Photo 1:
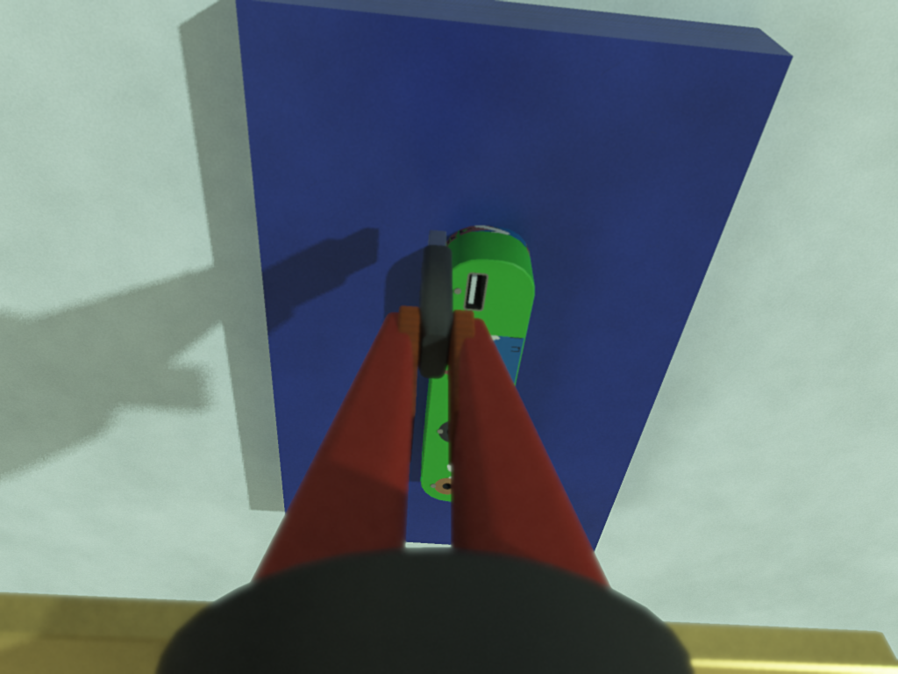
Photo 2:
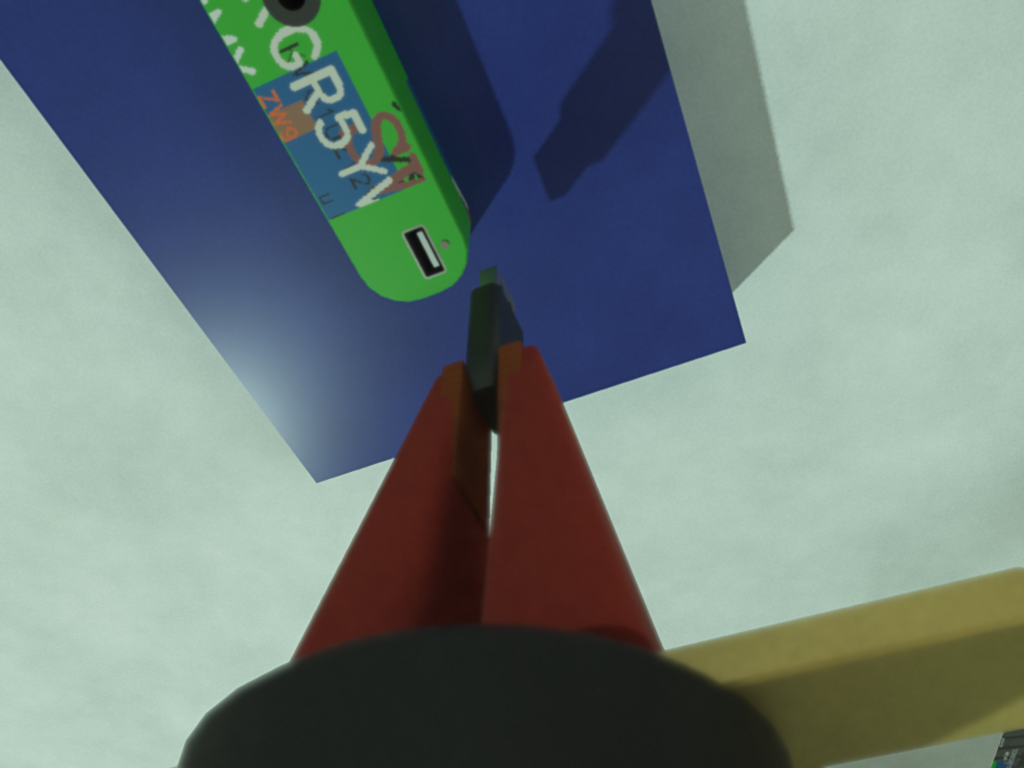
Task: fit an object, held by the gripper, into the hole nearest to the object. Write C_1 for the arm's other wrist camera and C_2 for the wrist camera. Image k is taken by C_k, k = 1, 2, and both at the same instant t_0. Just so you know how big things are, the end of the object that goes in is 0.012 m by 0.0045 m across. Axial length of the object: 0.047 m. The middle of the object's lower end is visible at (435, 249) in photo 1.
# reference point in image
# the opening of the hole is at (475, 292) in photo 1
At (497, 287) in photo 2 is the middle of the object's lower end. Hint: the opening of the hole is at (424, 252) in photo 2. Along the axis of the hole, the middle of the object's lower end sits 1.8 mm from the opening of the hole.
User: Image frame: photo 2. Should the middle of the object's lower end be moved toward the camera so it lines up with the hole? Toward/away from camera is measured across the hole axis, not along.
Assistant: yes

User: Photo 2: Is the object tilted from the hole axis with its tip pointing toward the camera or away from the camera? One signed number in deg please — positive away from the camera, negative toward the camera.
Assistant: -2

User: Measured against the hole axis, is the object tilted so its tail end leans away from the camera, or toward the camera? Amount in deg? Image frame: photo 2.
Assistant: 2° away

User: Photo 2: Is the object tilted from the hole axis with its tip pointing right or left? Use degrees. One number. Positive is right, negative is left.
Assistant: 0

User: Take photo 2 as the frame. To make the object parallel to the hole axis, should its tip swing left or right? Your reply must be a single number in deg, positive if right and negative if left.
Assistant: 0

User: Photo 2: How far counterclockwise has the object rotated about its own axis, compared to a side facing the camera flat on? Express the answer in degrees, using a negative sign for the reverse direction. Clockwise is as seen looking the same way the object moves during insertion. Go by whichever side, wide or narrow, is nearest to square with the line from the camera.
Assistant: 24
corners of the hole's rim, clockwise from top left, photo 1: (469, 273), (487, 275), (481, 309), (464, 308)
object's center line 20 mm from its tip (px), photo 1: (435, 289)
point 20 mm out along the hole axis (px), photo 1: (477, 335)
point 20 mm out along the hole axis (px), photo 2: (416, 292)
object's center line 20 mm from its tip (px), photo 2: (497, 333)
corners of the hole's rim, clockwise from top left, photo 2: (403, 233), (422, 225), (445, 270), (426, 277)
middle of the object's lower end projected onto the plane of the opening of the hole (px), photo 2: (497, 284)
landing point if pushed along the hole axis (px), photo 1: (436, 245)

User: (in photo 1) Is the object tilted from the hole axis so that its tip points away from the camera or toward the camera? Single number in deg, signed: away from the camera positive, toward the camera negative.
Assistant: 2

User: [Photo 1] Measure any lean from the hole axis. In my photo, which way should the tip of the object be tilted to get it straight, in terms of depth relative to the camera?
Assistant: Toward the camera

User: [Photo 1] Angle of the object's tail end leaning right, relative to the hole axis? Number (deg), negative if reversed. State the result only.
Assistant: 1

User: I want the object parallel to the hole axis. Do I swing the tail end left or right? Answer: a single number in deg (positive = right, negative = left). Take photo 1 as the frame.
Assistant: -1
